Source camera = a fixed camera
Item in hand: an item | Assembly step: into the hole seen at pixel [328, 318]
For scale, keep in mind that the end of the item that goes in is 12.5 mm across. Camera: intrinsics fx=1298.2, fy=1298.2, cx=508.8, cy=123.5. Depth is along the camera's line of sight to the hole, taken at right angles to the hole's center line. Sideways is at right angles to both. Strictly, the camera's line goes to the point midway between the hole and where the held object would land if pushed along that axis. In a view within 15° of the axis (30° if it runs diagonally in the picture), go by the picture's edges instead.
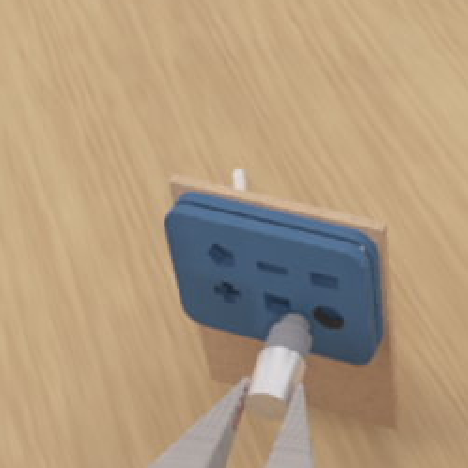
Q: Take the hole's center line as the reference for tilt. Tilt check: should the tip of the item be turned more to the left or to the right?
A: right

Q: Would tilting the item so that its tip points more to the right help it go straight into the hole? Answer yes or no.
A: yes

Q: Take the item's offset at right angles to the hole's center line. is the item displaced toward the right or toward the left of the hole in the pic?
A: toward the left

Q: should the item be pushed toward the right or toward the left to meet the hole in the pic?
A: toward the right

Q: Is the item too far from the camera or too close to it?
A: Too far from the camera, by 8.2 mm.

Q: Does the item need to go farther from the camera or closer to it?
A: Closer to the camera, by 8.2 mm.
